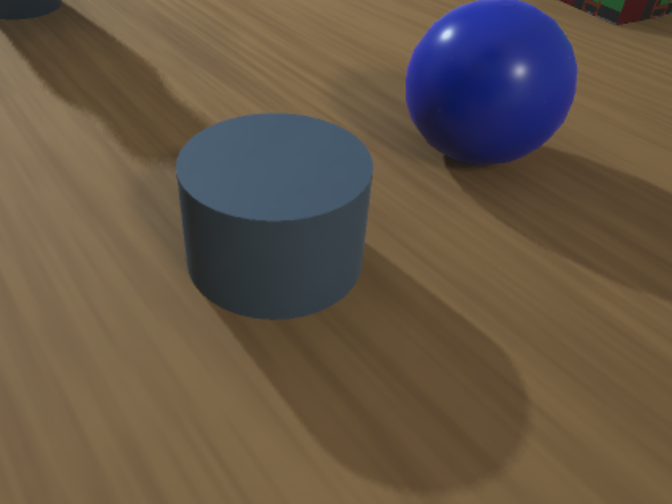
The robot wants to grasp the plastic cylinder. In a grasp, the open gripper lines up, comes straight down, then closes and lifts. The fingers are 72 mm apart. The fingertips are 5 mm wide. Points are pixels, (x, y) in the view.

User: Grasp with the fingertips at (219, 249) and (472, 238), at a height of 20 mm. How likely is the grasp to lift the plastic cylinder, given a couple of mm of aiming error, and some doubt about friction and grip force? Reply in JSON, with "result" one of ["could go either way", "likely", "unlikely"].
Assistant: {"result": "unlikely"}
